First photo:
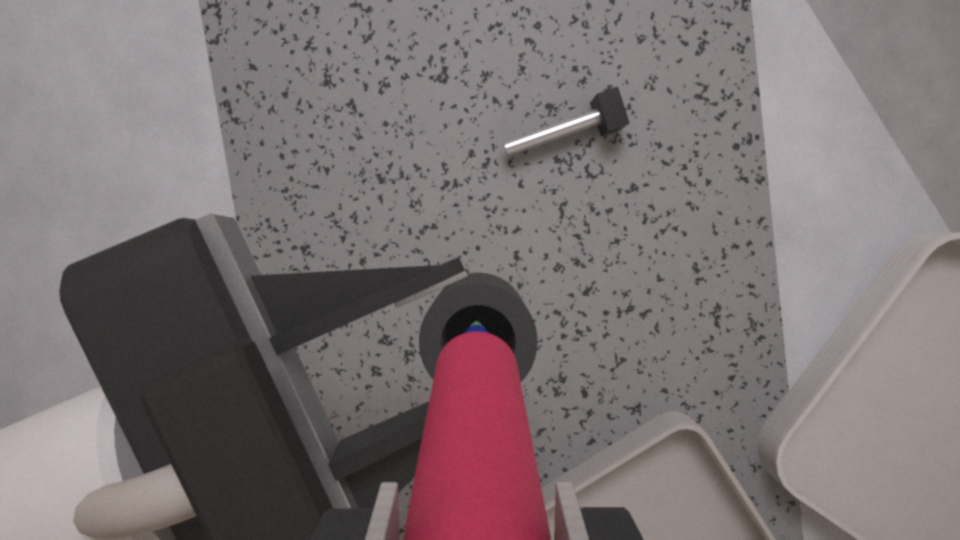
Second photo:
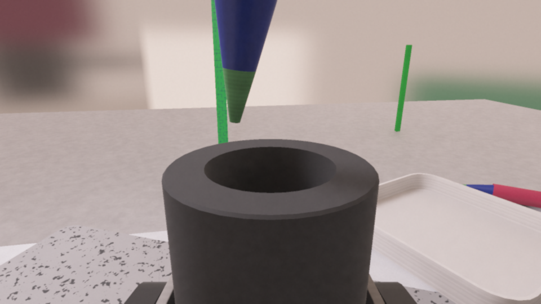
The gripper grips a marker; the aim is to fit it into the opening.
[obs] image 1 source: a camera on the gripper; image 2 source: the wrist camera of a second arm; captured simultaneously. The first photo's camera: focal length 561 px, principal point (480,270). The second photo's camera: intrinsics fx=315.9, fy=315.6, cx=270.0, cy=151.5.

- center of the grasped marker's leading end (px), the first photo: (476,324)
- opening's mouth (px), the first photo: (478,342)
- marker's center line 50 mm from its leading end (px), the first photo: (476,403)
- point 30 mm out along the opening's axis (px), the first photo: (477,367)
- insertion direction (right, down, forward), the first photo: [0.00, -0.07, 1.00]
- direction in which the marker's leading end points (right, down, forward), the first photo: [-0.01, -0.20, 0.98]
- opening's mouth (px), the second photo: (270,165)
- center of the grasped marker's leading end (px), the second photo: (234,121)
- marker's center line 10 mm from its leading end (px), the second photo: (240,59)
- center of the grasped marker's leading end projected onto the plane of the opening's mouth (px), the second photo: (236,161)
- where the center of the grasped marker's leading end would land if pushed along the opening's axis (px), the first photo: (476,320)
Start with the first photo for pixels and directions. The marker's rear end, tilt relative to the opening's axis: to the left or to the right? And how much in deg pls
right, 1°
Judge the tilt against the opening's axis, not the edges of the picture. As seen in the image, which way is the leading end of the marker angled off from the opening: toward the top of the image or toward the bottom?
top
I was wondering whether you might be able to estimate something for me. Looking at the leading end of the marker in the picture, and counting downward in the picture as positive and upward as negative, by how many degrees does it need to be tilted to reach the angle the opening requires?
+7°
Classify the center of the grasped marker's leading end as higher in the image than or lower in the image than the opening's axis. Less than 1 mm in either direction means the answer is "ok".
higher
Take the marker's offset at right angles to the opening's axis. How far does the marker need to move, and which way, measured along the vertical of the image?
6.3 mm toward the bottom
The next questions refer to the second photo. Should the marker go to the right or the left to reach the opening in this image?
The right
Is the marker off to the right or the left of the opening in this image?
The left
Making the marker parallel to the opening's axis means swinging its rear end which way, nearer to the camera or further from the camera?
further
